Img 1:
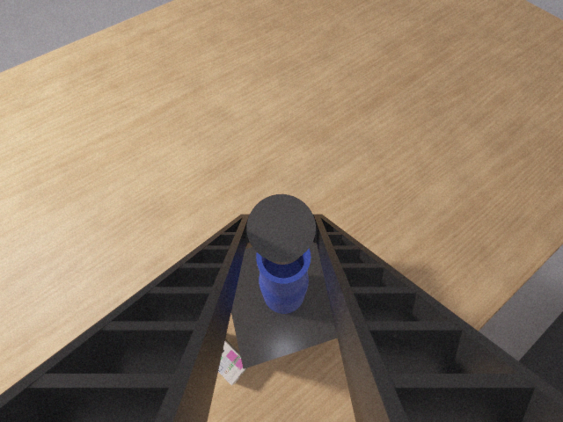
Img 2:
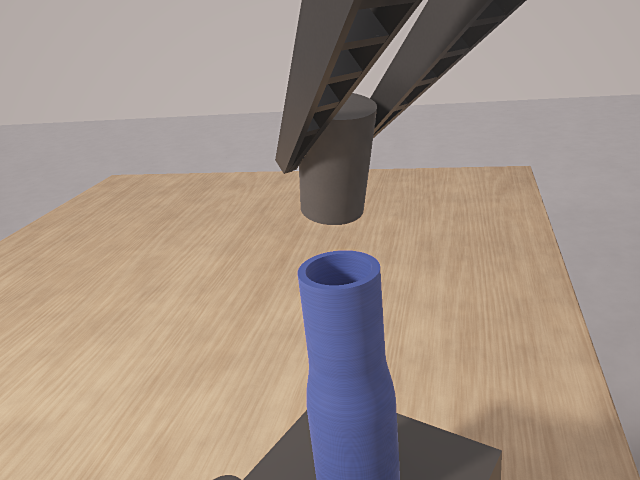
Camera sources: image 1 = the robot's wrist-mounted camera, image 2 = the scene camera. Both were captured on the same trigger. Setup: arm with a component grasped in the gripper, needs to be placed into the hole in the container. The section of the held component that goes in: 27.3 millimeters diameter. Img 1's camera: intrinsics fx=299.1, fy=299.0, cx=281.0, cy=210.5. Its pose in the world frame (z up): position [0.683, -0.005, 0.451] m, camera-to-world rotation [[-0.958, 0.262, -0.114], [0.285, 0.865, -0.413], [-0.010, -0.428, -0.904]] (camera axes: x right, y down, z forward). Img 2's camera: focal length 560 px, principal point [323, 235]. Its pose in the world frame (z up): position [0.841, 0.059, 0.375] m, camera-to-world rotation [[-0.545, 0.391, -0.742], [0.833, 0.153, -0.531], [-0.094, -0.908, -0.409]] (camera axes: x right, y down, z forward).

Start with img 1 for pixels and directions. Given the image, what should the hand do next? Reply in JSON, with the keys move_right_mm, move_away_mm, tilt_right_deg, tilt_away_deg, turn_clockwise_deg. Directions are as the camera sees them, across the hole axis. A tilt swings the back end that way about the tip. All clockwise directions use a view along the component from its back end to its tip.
{"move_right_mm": 0.3, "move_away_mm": -0.2, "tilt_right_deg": 1, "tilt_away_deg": 12, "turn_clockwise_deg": 0}
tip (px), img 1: [282, 241]
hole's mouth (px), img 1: [283, 256]
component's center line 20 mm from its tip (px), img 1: [282, 235]
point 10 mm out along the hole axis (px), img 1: [283, 251]
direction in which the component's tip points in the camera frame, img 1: [0.02, 0.24, 0.97]
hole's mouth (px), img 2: [338, 268]
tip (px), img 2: [332, 208]
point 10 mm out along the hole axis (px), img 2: [336, 247]
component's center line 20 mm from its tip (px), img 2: [334, 163]
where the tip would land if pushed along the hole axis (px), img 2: [337, 268]
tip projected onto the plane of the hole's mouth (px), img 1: [282, 255]
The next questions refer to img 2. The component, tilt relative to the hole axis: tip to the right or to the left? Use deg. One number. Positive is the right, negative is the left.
-7
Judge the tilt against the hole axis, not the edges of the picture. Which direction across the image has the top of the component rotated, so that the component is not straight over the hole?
Right
